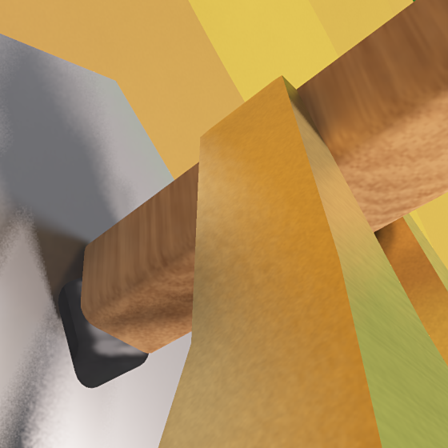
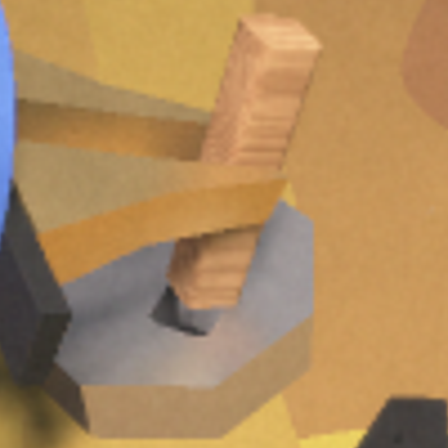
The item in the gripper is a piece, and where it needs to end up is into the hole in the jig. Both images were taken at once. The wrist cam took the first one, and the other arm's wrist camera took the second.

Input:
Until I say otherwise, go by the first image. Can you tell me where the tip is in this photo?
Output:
[120, 296]

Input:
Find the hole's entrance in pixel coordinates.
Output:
[106, 324]

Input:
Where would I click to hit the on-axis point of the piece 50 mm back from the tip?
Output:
[422, 102]

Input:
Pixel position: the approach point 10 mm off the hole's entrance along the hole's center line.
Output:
[151, 322]

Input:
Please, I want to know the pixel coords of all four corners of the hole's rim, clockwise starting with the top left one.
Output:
[53, 287], [128, 261], [154, 358], [80, 395]

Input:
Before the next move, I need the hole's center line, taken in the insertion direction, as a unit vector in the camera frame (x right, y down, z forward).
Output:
[-0.60, 0.22, 0.76]

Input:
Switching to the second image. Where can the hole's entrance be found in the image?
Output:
[190, 306]

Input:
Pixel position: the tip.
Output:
[202, 288]

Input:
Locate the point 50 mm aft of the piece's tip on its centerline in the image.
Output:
[257, 108]

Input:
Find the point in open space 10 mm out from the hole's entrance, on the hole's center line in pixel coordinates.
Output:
[187, 278]

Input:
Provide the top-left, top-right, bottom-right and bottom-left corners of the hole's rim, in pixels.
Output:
[175, 274], [234, 293], [206, 340], [145, 319]

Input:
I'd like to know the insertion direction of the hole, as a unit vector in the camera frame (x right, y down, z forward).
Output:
[-0.02, 0.63, 0.78]

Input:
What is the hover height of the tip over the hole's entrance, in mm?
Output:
3.2 mm

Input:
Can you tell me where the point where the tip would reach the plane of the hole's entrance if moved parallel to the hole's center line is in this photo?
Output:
[202, 297]

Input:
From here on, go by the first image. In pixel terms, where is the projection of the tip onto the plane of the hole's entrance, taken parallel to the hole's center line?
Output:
[107, 297]

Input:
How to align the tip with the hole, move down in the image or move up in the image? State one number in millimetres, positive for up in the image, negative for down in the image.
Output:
-4.0

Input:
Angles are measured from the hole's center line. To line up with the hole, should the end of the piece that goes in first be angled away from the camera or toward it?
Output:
away

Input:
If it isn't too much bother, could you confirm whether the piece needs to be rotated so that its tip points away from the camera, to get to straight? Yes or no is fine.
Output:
Yes

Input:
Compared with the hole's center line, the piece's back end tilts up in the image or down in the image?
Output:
Up

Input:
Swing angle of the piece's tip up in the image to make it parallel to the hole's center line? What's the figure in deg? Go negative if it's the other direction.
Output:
+21

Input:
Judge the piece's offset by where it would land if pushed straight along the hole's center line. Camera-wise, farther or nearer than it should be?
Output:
Farther

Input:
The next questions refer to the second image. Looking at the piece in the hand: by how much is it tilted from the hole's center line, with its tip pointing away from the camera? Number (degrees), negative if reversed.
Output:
-12

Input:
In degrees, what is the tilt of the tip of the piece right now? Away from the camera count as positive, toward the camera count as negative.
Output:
-12°
